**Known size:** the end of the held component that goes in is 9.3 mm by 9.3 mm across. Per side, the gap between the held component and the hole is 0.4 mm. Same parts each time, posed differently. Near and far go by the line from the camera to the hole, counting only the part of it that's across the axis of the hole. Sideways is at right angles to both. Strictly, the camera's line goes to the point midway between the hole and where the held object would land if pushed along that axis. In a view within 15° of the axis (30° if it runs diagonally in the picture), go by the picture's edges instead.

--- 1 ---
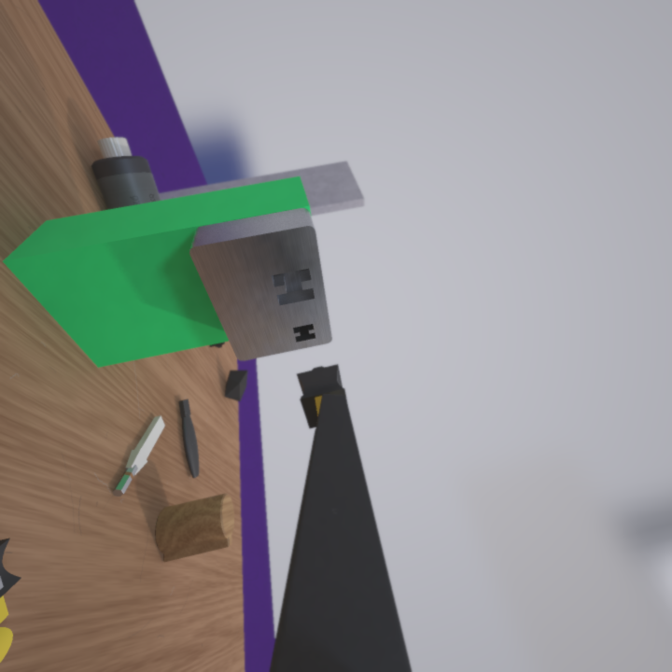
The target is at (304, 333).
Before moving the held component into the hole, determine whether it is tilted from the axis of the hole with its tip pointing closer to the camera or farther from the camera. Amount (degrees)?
3 degrees farther
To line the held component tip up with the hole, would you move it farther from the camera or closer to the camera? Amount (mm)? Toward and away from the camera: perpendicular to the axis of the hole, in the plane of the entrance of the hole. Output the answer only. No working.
3.5 mm farther
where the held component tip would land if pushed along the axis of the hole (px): (310, 327)
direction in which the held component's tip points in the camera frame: [-0.18, -0.61, 0.77]

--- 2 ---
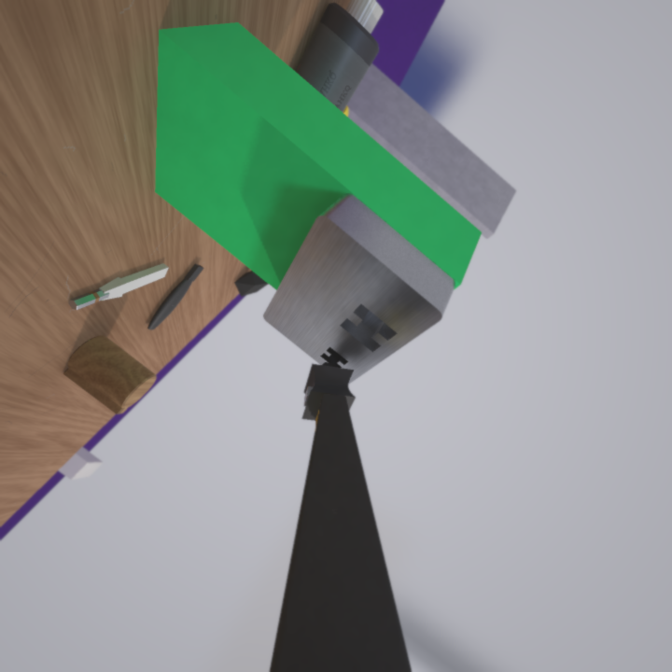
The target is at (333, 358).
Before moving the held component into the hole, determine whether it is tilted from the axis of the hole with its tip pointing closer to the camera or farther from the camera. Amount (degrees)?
13 degrees farther
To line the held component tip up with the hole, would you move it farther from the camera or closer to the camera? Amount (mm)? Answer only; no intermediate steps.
1.4 mm closer
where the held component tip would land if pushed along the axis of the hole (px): (331, 359)
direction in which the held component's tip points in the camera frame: [0.00, -0.68, 0.73]

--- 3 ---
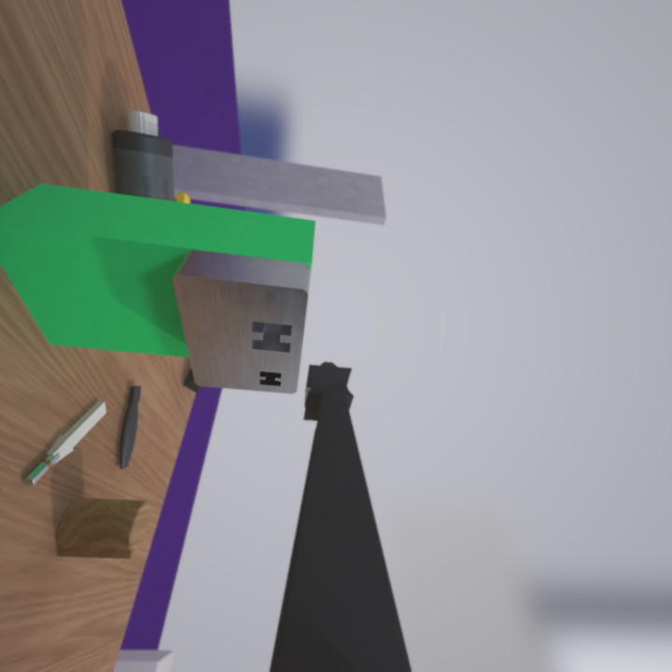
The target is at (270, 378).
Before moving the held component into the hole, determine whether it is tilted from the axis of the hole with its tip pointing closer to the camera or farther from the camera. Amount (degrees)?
1 degree closer
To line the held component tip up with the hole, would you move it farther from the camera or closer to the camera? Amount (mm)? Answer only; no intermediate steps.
23.0 mm farther
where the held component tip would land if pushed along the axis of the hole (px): (327, 352)
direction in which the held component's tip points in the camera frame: [-0.01, -0.69, 0.72]

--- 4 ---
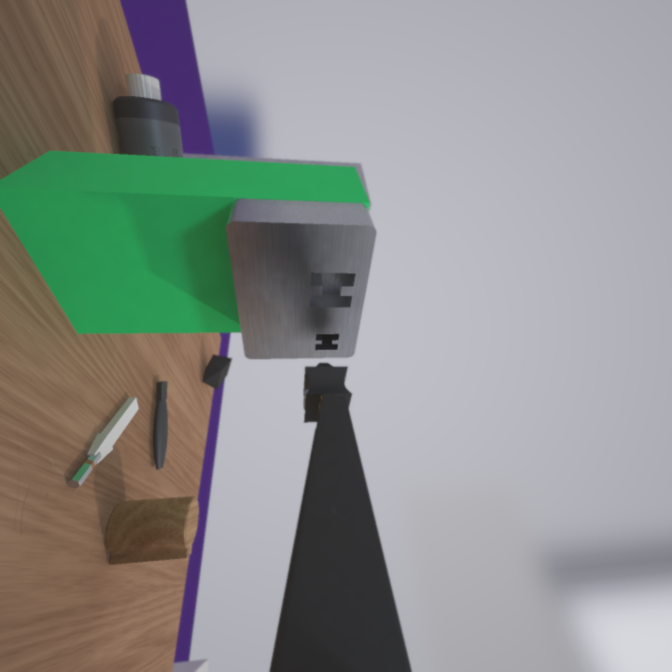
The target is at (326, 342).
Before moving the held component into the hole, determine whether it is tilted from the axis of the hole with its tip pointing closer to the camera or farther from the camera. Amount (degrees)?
0 degrees
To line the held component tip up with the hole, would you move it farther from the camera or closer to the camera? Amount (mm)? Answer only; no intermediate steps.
4.1 mm closer
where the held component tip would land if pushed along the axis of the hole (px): (321, 348)
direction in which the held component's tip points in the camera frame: [-0.09, -0.68, 0.73]

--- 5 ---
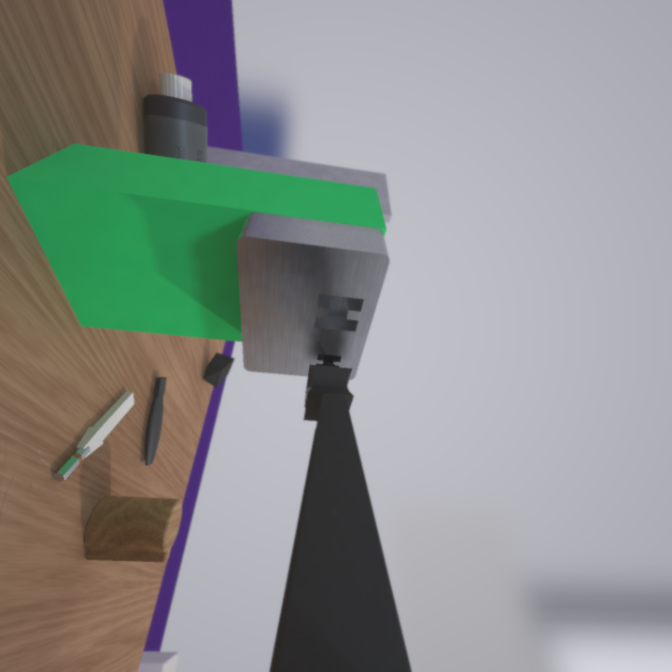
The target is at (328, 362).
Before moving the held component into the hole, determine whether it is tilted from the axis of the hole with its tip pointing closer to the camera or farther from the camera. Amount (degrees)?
0 degrees
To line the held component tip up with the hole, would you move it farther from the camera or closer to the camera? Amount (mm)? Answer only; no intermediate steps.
0.0 mm
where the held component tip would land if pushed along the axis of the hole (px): (328, 362)
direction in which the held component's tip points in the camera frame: [0.00, -0.68, 0.73]

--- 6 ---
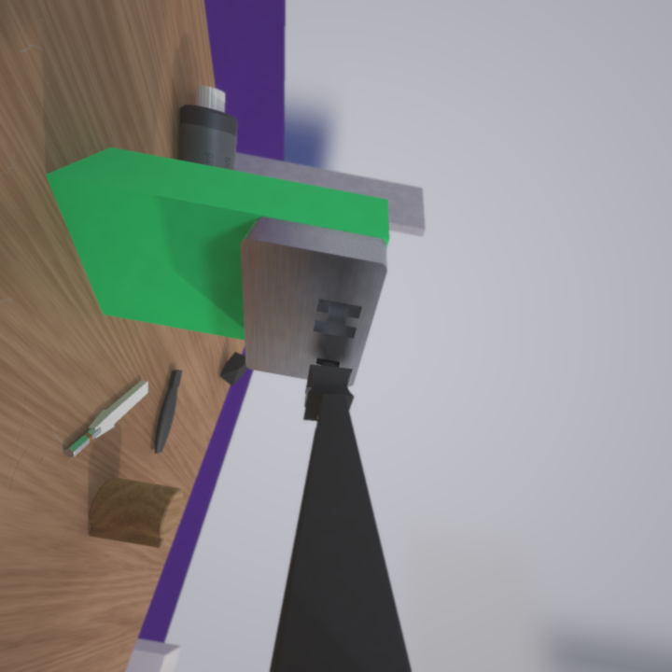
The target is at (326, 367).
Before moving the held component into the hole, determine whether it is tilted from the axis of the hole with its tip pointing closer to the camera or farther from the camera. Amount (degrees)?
1 degree closer
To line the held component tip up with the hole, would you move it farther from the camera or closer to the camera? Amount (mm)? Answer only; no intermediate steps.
3.2 mm farther
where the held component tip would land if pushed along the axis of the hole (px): (328, 363)
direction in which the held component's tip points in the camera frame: [0.00, -0.68, 0.73]

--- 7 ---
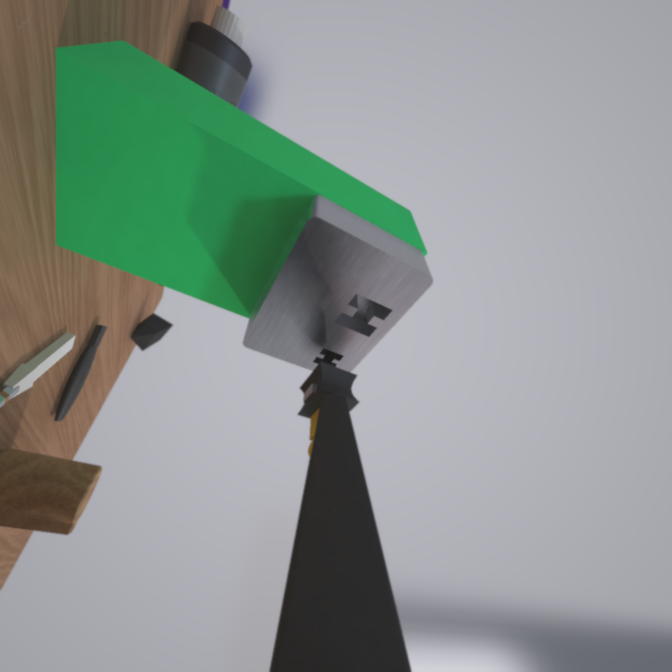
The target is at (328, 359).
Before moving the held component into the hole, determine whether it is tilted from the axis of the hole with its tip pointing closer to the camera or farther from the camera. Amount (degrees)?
0 degrees
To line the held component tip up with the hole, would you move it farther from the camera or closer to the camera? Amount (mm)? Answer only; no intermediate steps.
0.0 mm
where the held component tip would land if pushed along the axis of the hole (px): (328, 359)
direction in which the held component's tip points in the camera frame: [0.00, -0.67, 0.74]

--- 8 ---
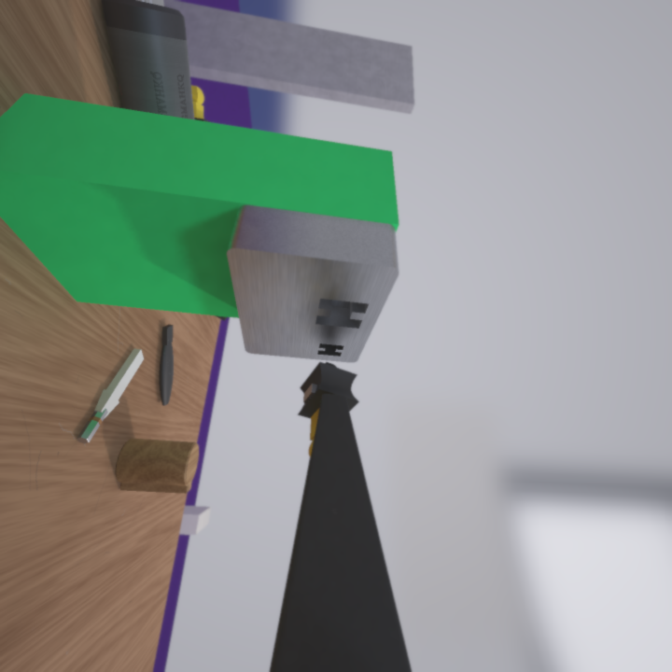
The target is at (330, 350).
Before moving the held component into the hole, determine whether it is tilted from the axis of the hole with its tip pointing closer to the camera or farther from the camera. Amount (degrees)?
16 degrees farther
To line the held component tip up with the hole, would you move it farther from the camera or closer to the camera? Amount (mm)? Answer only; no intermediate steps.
4.9 mm closer
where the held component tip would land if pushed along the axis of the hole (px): (328, 355)
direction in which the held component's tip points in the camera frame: [0.00, -0.68, 0.73]
